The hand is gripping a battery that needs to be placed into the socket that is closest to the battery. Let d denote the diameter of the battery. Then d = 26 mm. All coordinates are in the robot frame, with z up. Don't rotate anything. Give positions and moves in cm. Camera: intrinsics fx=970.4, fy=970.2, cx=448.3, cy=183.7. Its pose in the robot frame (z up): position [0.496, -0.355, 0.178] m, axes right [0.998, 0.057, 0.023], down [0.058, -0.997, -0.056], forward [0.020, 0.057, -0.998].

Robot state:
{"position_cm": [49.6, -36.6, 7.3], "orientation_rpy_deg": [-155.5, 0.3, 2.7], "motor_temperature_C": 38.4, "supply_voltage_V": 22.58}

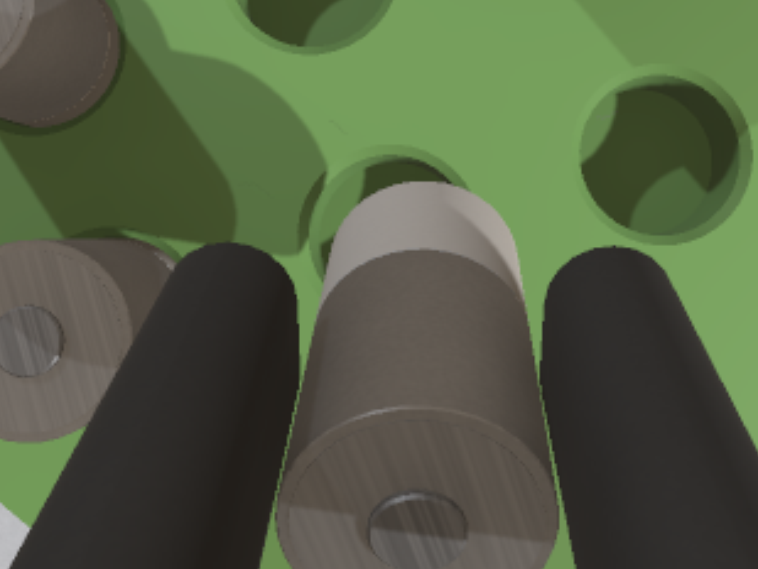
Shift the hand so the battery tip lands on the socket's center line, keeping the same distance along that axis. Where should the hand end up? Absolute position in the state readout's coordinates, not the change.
[49.0, -36.2, 7.3]
